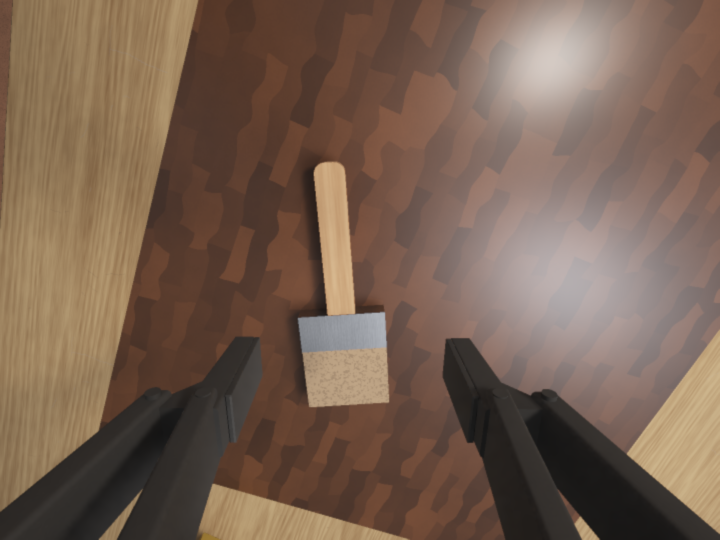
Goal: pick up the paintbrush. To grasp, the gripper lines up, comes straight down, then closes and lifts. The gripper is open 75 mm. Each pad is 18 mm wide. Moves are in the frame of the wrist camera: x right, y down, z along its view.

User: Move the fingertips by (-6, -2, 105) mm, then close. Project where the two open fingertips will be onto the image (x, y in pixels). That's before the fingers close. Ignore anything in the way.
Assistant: (291, 319) and (402, 320)

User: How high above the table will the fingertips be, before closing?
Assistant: 7 mm

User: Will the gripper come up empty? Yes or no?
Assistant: No

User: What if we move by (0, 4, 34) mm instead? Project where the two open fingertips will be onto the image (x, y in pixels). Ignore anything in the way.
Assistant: (278, 349) and (429, 350)

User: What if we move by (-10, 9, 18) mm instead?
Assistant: (250, 368) and (414, 368)

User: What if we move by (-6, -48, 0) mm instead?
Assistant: (247, 240) and (430, 242)

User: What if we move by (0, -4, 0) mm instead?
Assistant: (261, 346) and (443, 347)

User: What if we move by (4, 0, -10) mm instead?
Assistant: (264, 362) and (458, 363)

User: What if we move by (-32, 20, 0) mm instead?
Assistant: (183, 404) and (366, 405)

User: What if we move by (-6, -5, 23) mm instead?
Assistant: (260, 334) and (420, 335)

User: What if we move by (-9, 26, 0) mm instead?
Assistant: (239, 420) and (422, 421)
